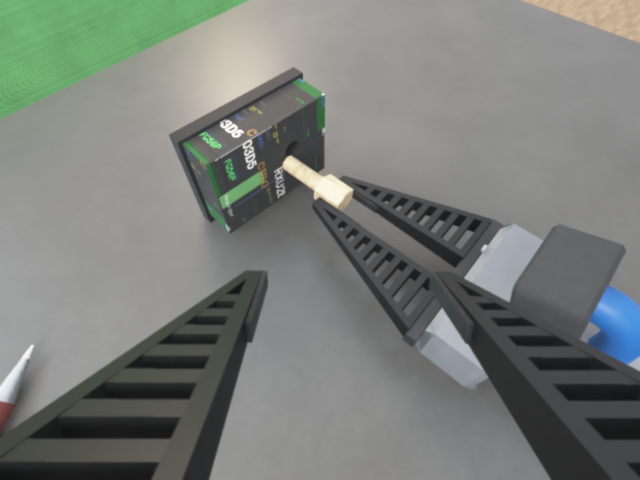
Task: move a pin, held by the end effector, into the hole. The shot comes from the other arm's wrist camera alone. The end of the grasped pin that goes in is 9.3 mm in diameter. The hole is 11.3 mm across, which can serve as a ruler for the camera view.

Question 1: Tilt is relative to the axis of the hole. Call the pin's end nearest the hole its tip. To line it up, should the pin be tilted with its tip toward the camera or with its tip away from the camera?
Tilt it 8° with its tip away from the camera.
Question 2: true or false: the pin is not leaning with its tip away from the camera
true
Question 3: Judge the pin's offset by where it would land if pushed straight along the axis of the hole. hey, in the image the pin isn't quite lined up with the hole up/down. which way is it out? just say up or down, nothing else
down
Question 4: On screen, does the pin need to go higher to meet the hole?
Yes
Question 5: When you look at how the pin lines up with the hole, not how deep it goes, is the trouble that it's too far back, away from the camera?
Yes
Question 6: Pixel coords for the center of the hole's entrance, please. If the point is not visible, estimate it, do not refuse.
(292, 149)
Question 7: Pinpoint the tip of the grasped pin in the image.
(287, 162)
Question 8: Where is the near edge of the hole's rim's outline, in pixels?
(288, 146)
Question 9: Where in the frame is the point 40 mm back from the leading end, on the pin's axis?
(339, 198)
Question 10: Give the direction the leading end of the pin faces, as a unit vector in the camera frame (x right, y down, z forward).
[-0.77, -0.57, 0.28]
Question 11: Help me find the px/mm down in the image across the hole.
1.7
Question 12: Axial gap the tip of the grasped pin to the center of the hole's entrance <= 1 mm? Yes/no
yes
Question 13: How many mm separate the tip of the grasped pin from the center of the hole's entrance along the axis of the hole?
0.9 mm
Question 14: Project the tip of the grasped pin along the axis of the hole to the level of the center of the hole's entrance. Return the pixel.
(286, 161)
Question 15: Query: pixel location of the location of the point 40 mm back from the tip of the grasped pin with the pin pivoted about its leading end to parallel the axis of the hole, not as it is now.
(334, 199)
